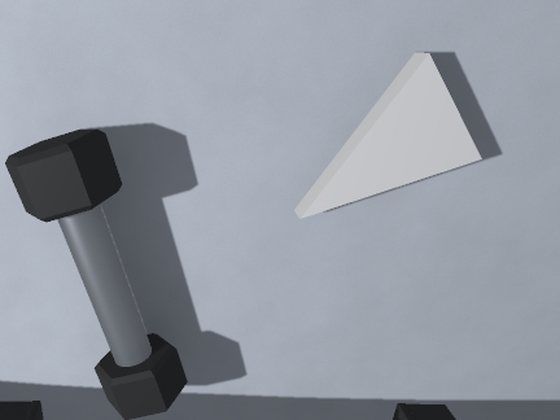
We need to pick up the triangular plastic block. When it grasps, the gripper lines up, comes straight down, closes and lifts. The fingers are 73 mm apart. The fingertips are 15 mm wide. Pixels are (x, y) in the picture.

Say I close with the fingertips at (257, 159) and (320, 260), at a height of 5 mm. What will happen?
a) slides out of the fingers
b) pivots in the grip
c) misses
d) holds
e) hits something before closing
d
